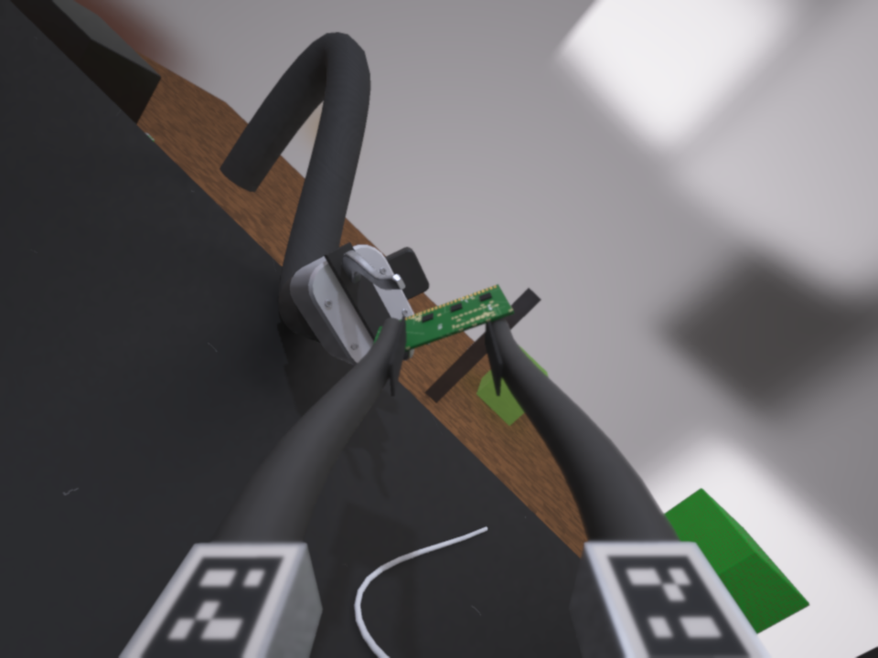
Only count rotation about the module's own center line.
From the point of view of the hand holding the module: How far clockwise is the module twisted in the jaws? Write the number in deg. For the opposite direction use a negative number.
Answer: -21

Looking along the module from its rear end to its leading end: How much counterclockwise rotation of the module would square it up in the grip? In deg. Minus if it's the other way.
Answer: -21

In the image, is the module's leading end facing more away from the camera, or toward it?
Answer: Away

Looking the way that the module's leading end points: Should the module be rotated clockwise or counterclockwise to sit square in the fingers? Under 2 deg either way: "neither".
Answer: Clockwise

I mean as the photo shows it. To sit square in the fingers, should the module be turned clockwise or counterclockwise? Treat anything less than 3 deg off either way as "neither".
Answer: Clockwise
